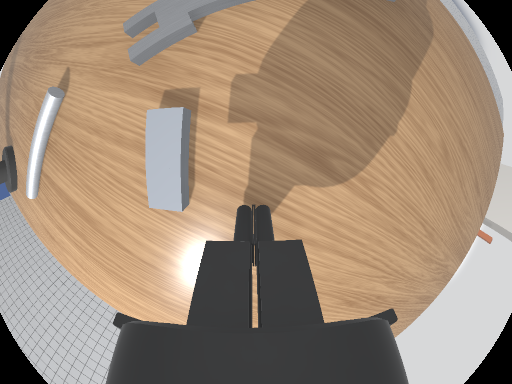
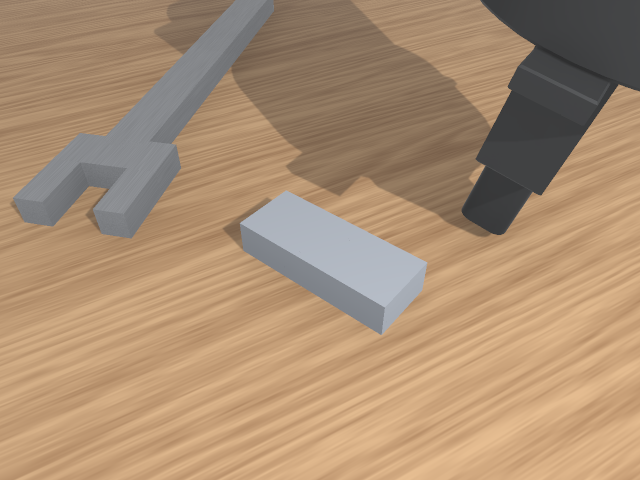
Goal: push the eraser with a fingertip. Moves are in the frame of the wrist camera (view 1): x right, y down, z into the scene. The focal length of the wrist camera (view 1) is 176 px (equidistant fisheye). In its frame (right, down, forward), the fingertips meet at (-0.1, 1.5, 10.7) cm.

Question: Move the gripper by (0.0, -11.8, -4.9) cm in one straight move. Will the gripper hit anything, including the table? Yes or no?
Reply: No

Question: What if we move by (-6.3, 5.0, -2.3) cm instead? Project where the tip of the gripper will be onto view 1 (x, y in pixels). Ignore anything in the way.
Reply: (152, 295)
